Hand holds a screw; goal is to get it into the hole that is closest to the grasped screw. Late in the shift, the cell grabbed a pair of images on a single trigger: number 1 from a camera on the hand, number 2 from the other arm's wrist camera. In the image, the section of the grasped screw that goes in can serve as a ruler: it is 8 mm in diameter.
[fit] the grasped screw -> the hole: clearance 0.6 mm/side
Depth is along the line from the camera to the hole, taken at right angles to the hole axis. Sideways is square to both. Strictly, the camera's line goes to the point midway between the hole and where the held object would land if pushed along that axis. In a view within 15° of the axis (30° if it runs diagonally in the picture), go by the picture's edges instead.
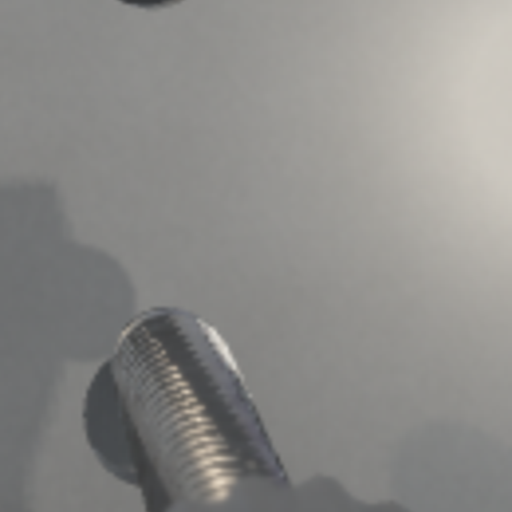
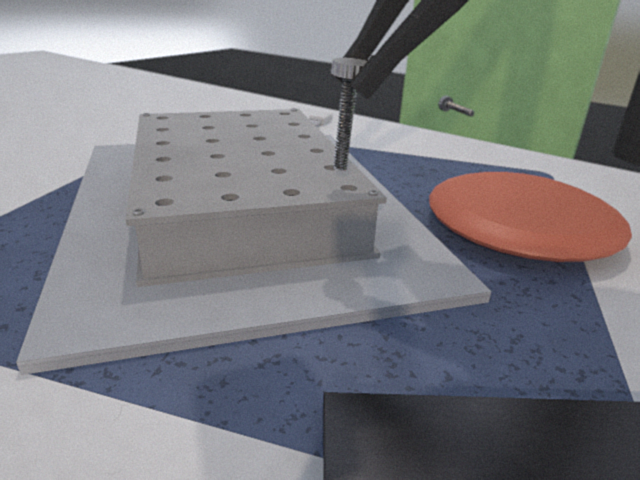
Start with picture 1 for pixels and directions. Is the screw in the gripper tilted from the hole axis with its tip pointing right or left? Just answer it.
Right

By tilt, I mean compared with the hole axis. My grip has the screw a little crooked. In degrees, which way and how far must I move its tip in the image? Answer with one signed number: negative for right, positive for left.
3°

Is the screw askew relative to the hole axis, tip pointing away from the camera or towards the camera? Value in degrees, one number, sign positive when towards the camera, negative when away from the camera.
1

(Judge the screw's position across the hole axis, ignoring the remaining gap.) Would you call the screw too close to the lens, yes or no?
Yes

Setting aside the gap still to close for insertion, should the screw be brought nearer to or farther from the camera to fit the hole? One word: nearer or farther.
farther
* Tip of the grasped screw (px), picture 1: [170, 368]
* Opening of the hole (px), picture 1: [148, 416]
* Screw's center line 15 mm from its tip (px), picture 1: [198, 445]
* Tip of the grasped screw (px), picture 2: [339, 168]
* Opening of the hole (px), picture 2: [348, 187]
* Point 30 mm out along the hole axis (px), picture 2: [352, 134]
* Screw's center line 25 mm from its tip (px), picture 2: [345, 122]
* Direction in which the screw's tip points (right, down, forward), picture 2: [-0.09, 0.86, 0.50]
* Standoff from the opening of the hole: 11.7 mm
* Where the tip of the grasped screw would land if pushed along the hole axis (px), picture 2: [338, 188]
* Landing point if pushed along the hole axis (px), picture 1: [145, 325]

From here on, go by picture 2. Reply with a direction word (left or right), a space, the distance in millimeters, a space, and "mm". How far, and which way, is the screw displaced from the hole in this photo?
left 5.5 mm
